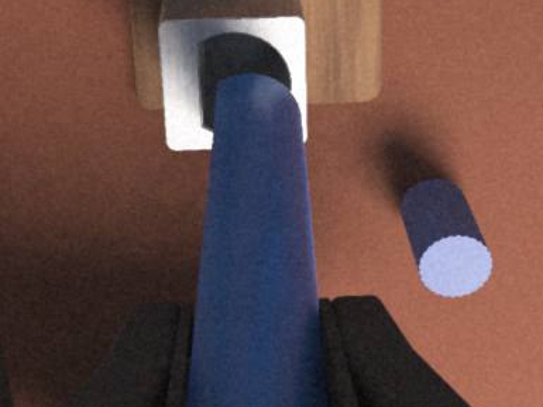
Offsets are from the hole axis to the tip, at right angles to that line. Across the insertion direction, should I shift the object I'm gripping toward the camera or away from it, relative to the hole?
I should shift it toward the camera.
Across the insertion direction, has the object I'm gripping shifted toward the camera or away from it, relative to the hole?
It has shifted away from the camera.
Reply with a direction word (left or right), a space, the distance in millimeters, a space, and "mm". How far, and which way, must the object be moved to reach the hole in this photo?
left 3.5 mm
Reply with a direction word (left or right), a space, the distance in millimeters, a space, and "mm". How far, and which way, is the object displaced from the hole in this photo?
right 3.5 mm
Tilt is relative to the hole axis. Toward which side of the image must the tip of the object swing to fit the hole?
Left
